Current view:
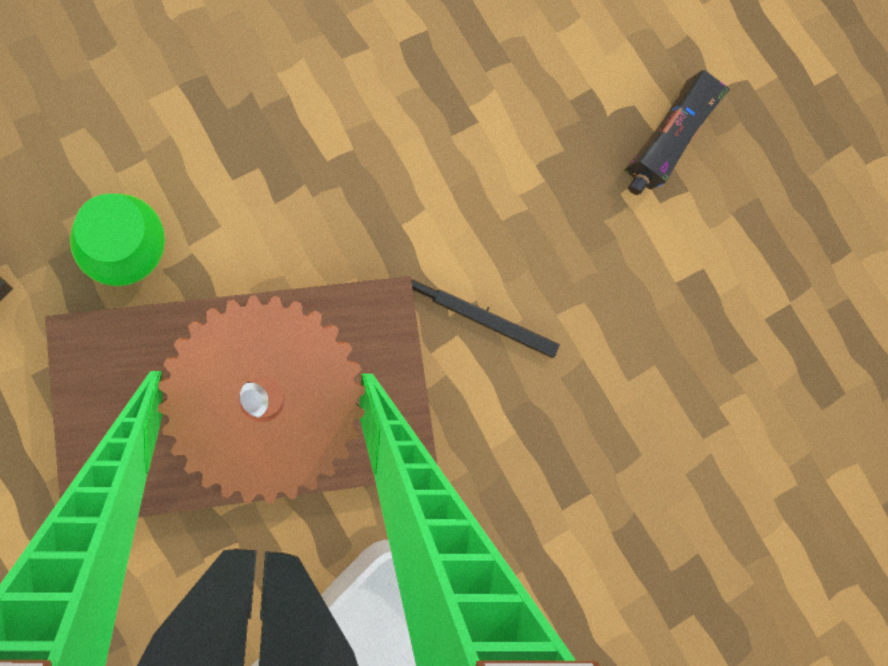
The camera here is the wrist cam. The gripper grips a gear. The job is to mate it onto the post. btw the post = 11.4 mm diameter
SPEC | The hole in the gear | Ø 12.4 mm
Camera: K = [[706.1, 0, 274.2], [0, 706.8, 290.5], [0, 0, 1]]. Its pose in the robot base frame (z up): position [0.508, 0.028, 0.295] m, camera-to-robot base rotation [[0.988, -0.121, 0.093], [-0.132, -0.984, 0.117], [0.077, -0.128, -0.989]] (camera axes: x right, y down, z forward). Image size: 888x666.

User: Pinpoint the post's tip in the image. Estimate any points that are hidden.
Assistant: (250, 401)
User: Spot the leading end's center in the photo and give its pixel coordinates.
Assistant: (261, 395)
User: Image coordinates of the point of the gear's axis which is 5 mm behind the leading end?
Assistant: (261, 397)
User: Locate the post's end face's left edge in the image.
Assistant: (239, 401)
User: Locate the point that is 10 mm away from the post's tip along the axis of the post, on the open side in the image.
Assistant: (252, 401)
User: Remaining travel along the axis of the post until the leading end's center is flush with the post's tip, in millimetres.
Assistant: Hard to tell when looking along the axis: probably 17 to 41 mm. A side view would settle it.
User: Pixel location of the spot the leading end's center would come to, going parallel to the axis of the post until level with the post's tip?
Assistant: (257, 394)
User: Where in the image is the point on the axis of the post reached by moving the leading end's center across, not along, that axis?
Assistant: (254, 403)
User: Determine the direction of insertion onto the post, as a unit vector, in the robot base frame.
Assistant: [0.00, 0.00, -1.00]
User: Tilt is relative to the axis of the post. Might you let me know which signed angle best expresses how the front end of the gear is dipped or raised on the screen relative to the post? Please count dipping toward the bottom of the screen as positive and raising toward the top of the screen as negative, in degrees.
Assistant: -7°
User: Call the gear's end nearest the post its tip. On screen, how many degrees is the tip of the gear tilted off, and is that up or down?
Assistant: 7°, up
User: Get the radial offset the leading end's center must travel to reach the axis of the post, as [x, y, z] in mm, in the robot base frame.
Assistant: [-2.4, -1.9, 0.0]
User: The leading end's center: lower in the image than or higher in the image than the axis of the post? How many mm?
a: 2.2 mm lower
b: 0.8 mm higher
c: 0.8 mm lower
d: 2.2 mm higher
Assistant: d
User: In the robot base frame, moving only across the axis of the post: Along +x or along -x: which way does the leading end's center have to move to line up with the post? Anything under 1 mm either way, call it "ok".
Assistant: -x
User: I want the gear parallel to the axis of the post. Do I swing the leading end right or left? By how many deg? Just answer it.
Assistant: 3° left
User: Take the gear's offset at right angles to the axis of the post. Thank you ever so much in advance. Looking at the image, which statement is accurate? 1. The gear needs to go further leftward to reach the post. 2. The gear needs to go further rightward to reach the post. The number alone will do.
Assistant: 1
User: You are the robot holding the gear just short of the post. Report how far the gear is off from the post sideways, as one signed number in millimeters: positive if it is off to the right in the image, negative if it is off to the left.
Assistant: +2.1 mm
